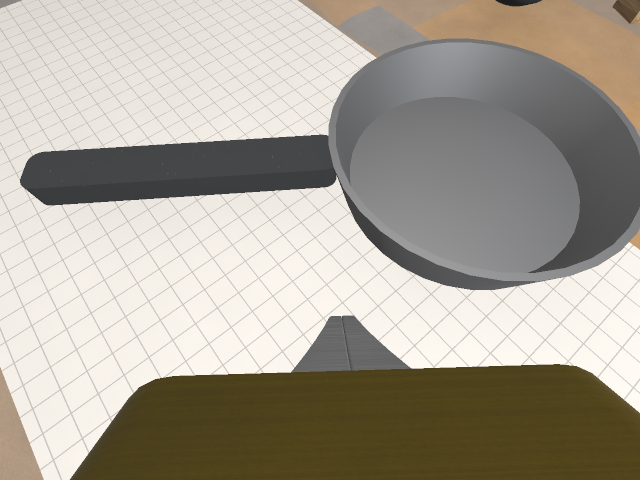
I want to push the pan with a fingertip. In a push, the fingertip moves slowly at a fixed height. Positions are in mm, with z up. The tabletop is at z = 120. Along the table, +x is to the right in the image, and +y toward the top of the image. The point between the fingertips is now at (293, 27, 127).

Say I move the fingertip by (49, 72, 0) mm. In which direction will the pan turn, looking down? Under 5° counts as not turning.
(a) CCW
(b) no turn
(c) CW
b

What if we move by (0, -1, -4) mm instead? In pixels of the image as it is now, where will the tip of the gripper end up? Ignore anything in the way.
(341, 324)

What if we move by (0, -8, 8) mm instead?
(343, 332)

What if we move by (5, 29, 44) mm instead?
(359, 209)

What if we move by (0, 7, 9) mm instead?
(342, 297)
